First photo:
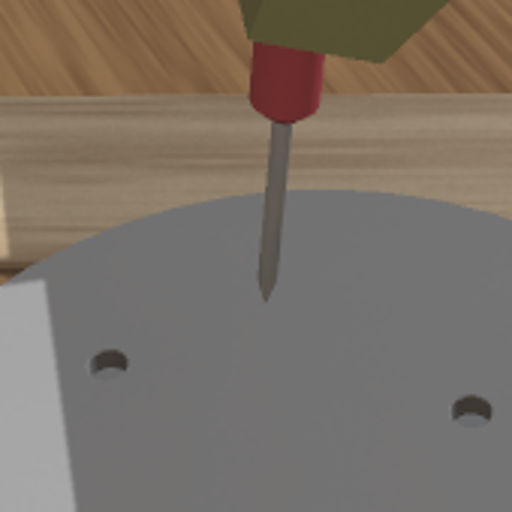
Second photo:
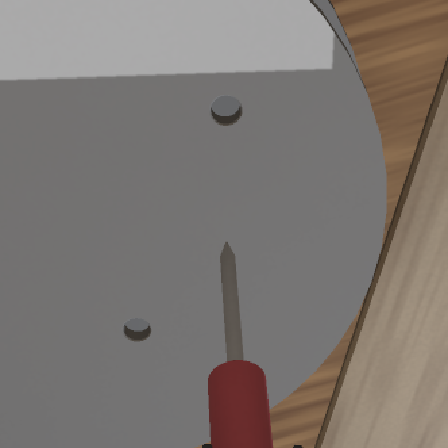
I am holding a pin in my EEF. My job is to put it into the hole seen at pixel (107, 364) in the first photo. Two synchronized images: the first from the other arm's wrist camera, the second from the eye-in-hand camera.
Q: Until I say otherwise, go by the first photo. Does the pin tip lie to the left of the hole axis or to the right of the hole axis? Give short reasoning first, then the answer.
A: Tip at [265, 302], hole at [107, 364]
Gap along the axis ≈ 5.1 mm
Pushed straight in, it lands at [269, 341]
Its miss has a component of 163.4 px to the right
Scale that way ≈ 10.39 px/mm
Offset = 163.4 / 10.39 = 15.7 mm
Final answer: right
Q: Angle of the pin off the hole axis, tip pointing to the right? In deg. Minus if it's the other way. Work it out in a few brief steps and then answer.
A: Tip at [265, 302]
20 mm back along its center line: [281, 134]
If it were straight, that would be at [249, 139]
The difference has a component of 31.9 px to the right
At about 10.92 px/mm, that's 31.9 / 10.92 = 2.9 mm
Its tail end leans asin(2.9 / 20) = 8° that way, so its tip points to the left
Final answer: -8
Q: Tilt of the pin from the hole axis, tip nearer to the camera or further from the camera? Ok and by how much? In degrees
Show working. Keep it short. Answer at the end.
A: If it were straight, the pin would be seen about 46° from end-on
It's seen about 48° from end-on
Its tail end leans 48 - 46 = 2° further from the camera, so its tip points nearer to the camera
Final answer: nearer, 2°
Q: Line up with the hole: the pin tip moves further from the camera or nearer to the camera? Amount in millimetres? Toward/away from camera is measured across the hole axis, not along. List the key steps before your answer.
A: The first photo: tip at [265, 302], hole at [107, 364]
The second photo: tip at [226, 242], hole at [225, 110]
Let g be the gap along the axis, d the offset away from the first photo's camera, and s the offset to the right in the first photo
s ≈ 15.7 mm
In the first photo it looks 3.4 mm out along the axis: 0.71 g + 0.7 d - 0.03 s = 3.4
In the second photo it looks -1.1 mm across the axis (right is positive): 1.0 d - 0.09 s = -1.1
Solving: g = 5.1 mm, d = 0.3 mm
Final answer: nearer, 0.3 mm
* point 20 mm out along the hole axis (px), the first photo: [85, 206]
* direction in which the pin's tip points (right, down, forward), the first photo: [-0.06, 0.89, 0.46]
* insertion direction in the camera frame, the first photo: [0.09, 0.87, 0.49]
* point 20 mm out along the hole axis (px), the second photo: [231, 188]
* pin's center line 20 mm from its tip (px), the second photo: [234, 354]
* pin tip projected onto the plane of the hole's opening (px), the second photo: [225, 222]
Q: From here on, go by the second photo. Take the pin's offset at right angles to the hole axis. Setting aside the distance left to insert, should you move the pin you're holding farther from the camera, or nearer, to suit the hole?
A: Nearer
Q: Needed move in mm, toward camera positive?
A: 15.7 mm
